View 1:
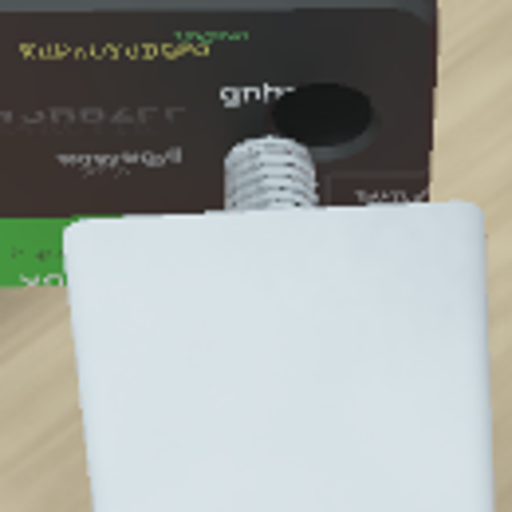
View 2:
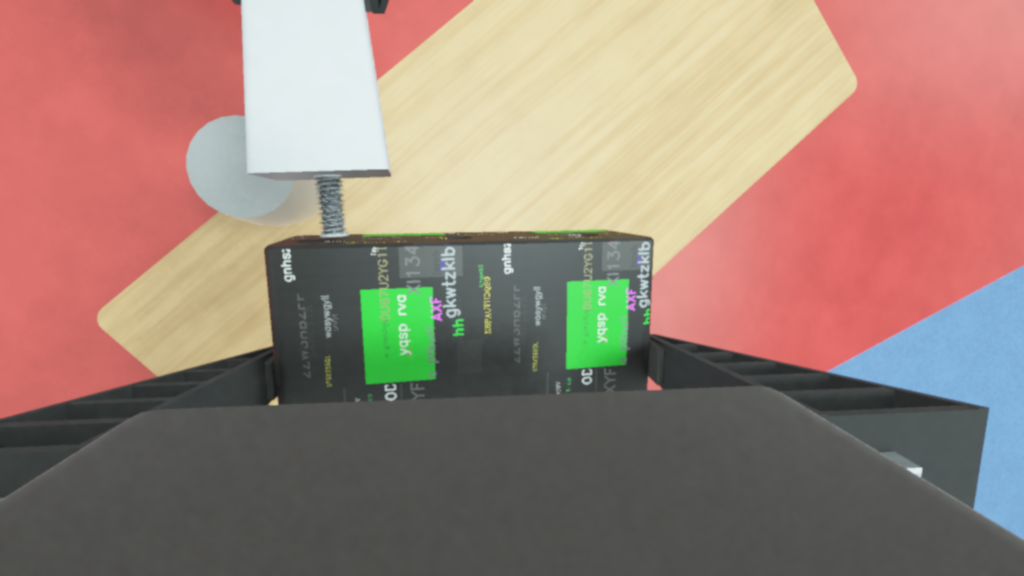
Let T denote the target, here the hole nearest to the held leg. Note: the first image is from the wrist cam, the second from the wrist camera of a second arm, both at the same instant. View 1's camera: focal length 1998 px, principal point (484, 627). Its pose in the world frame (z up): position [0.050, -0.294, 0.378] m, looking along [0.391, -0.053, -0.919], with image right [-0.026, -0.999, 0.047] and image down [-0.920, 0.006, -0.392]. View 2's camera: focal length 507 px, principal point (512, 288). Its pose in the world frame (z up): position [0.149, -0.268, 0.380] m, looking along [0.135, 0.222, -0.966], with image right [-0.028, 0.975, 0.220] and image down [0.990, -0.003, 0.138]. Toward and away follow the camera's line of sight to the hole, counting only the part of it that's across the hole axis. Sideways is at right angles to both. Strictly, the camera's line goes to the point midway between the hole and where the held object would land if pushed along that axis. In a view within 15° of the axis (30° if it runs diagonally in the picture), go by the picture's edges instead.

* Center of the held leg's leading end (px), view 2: (334, 236)
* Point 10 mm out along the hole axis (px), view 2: (310, 202)
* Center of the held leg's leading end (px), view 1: (268, 163)
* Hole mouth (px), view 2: (313, 240)
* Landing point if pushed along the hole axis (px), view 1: (268, 156)
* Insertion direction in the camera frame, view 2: [0.01, 0.98, 0.18]
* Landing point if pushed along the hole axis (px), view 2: (334, 239)
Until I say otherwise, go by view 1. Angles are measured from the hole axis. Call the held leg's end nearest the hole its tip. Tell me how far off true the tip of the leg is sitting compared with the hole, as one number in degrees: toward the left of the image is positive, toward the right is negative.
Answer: 2°
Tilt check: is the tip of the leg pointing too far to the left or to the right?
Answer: left
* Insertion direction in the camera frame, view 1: [-0.07, -0.91, 0.42]
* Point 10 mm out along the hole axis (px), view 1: (327, 219)
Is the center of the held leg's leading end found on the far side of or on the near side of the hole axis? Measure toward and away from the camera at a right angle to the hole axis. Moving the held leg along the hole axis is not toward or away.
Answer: Far side
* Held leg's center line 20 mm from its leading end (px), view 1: (283, 362)
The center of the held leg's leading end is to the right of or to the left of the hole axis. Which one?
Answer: Left
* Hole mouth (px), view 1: (322, 122)
